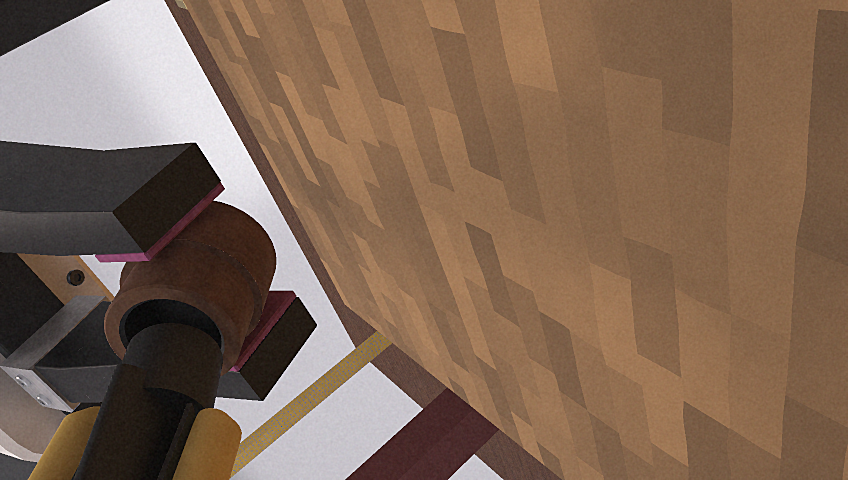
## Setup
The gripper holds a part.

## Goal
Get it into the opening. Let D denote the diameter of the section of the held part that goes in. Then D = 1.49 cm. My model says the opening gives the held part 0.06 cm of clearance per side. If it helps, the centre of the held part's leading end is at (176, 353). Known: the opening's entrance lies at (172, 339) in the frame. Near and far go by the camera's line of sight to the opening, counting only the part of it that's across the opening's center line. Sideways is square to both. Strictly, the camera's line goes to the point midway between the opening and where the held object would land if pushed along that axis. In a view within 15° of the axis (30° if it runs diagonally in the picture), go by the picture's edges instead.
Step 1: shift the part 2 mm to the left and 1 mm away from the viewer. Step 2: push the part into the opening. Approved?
No. Swing the part's tail end 6° to the left, pivoting on its tip. Then make that move, and slide it straight in.
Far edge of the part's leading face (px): (164, 379)
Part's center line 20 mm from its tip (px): (146, 462)
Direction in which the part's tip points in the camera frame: [-0.09, -0.61, 0.78]
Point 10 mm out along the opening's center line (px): (151, 383)
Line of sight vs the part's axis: 49°
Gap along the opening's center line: 3 mm
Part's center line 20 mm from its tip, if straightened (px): (130, 455)
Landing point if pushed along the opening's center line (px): (183, 339)
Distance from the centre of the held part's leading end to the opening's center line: 2 mm
